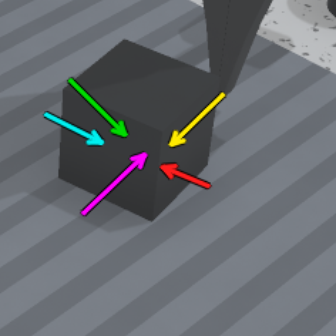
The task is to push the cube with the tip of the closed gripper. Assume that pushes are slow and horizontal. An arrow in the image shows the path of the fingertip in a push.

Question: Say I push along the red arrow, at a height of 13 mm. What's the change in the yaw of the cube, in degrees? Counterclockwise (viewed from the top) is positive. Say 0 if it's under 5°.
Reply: 0
